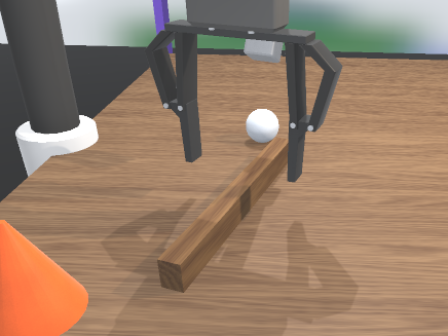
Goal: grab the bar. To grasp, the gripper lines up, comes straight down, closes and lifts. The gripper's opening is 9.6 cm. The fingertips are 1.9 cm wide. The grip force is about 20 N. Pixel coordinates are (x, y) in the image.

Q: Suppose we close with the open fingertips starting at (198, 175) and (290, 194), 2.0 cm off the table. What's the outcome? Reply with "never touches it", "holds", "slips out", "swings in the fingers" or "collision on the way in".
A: holds
